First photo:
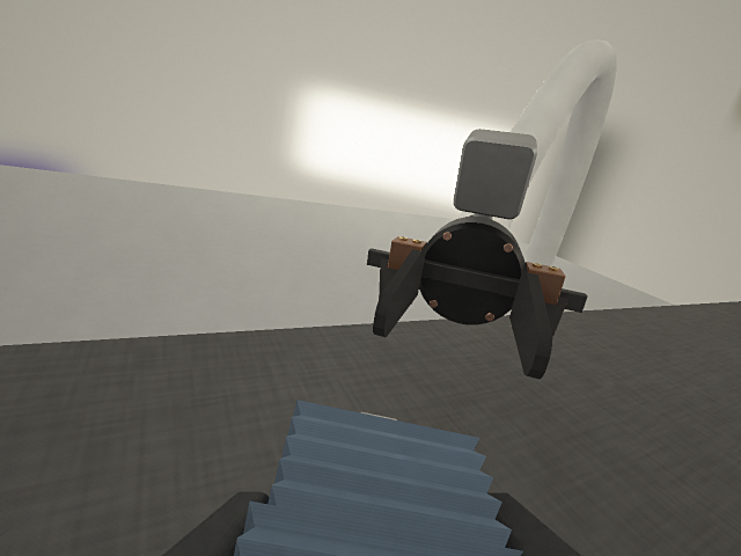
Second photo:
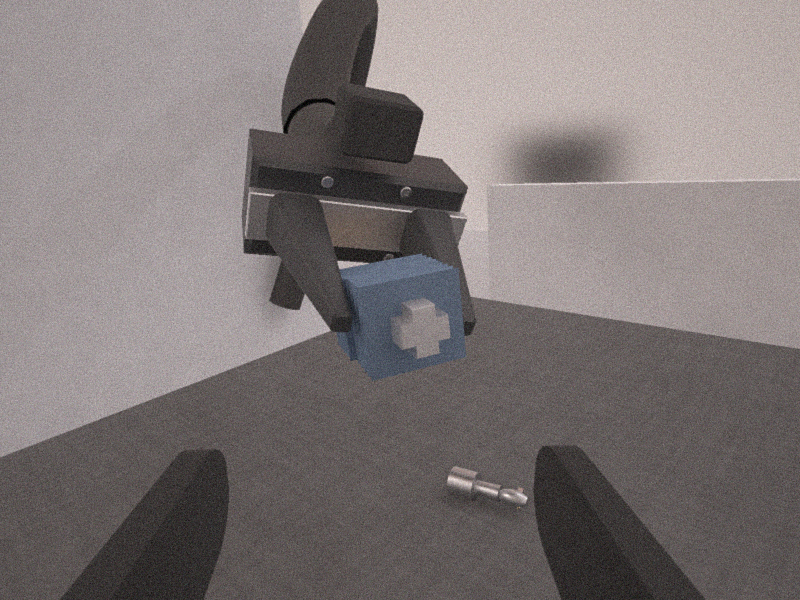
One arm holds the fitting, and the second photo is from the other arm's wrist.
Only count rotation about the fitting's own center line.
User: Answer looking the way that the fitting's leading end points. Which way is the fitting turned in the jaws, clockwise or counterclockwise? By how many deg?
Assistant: clockwise, 15°

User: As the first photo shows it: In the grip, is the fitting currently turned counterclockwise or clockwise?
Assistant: clockwise

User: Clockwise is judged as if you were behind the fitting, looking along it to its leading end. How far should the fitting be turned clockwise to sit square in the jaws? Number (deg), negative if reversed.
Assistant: -15

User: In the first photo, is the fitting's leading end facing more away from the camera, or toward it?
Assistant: away
